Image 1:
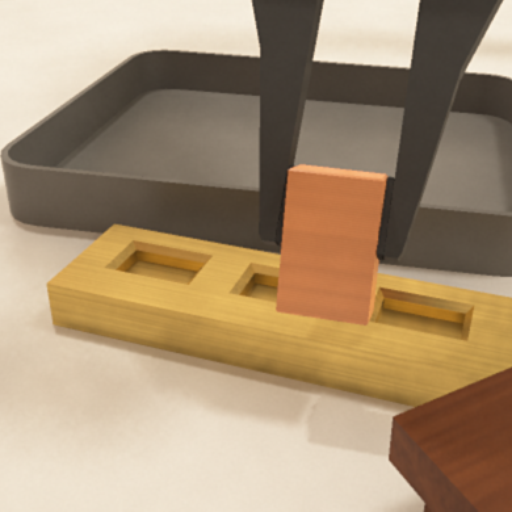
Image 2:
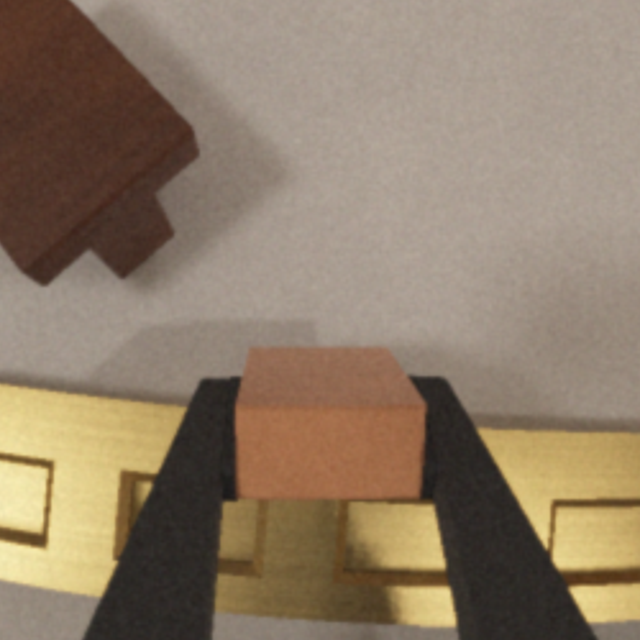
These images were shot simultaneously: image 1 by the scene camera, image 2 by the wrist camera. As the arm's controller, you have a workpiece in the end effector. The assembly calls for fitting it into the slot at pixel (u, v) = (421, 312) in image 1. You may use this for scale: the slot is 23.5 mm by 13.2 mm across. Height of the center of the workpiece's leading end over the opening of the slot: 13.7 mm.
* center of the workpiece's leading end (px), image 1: x=325, y=312
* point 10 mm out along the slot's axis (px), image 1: x=424, y=282
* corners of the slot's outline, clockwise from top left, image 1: x=384, y=291, x=466, y=307, x=460, y=335, x=374, y=317
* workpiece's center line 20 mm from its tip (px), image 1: x=333, y=232
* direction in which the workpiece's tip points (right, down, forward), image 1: [-0.10, 0.99, 0.14]
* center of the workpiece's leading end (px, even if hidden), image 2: x=318, y=381
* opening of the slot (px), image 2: x=190, y=524
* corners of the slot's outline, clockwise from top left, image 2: x=129, y=481, x=258, y=495, x=252, y=566, x=123, y=551
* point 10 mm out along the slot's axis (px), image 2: x=182, y=531
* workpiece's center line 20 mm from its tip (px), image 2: x=324, y=418
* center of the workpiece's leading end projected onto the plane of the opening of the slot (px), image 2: x=314, y=387
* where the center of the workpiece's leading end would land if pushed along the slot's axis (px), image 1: x=323, y=357
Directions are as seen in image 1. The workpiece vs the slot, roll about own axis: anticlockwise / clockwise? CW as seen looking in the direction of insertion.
anticlockwise
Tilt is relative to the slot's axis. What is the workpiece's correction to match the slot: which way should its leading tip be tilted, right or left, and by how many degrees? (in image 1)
Right, 1.7 degrees
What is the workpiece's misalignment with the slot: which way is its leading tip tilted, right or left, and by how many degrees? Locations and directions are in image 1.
Left, 1.7 degrees
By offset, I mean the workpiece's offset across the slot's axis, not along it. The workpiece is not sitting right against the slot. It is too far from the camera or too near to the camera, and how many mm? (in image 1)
Too near to the camera, by 23.0 mm.
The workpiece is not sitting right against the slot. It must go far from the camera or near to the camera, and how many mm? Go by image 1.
Far from the camera, by 23.0 mm.
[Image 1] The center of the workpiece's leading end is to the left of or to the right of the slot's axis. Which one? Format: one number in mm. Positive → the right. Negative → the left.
-24.6
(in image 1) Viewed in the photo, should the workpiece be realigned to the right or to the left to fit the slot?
Right
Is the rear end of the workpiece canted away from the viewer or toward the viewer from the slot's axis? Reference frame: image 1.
away
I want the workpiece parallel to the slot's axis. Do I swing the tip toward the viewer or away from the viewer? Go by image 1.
away
